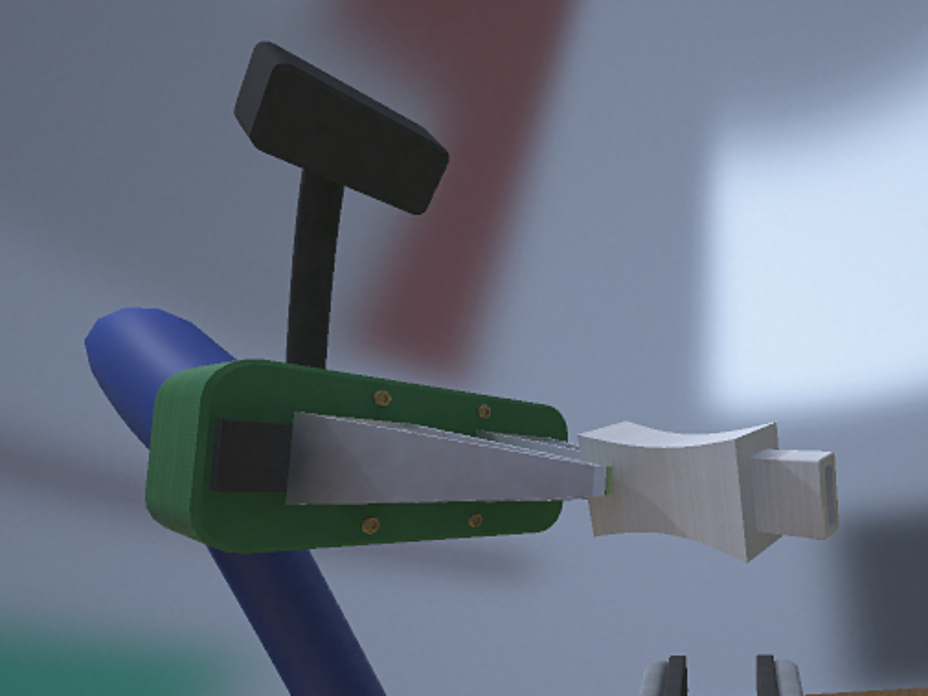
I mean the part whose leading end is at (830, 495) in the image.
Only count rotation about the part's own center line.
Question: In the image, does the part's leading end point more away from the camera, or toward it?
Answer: Toward
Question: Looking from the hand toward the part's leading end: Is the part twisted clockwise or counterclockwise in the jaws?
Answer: Clockwise
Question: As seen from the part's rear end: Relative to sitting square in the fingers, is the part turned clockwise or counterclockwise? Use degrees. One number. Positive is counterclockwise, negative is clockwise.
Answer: -17.2
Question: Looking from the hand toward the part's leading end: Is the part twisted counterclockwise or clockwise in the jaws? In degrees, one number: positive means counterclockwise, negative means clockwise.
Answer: -17.2
